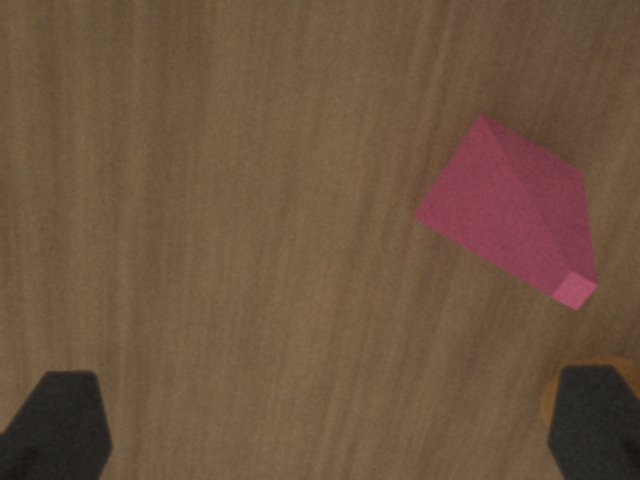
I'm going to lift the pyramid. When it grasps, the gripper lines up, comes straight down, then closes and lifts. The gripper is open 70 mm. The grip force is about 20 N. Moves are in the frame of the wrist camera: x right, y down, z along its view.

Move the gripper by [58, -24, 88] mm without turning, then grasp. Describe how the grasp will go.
It's held firmly, and lifts cleanly.
